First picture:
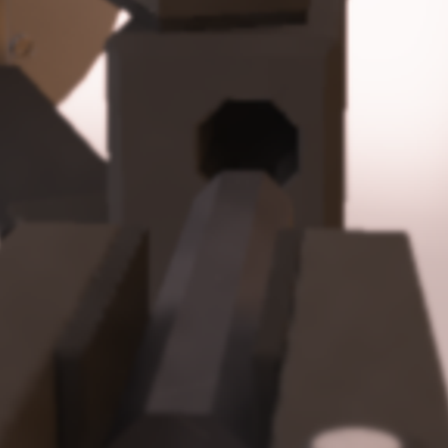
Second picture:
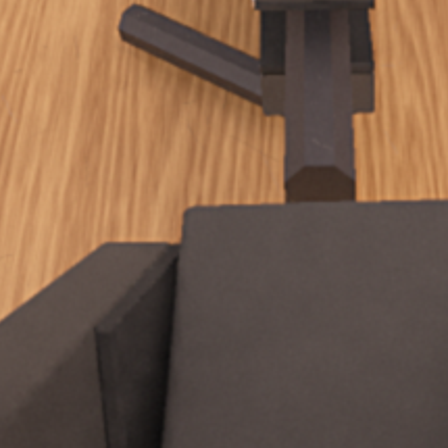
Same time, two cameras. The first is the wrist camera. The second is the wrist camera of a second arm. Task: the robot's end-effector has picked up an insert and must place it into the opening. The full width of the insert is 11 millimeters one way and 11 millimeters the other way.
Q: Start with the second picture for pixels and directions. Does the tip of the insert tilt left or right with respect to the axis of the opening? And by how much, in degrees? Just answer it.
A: 1 degree left

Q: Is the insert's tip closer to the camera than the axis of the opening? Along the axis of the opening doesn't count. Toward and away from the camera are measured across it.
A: no

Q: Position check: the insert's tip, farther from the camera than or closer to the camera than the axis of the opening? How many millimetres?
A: 0.9 mm farther

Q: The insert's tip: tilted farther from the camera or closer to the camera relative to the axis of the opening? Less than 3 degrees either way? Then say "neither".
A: neither
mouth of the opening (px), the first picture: (248, 150)
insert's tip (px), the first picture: (243, 218)
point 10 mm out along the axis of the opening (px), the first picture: (242, 168)
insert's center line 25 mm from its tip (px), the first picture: (227, 286)
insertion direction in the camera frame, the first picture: [0.00, -0.30, 0.96]
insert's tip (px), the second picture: (320, 193)
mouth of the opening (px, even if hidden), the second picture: (299, 287)
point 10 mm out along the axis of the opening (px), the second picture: (298, 237)
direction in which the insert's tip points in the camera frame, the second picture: [0.09, 0.73, -0.68]
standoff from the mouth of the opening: 20.5 mm
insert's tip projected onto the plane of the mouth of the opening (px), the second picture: (324, 291)
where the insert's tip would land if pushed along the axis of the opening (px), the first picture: (255, 176)
